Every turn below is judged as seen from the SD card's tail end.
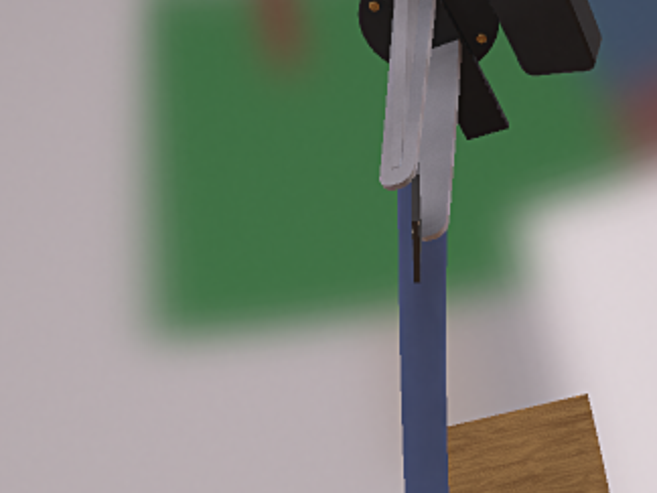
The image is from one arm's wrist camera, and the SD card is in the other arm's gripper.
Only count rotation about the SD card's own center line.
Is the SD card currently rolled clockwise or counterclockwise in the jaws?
counterclockwise

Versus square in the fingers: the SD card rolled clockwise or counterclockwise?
counterclockwise

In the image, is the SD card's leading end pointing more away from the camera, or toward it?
toward
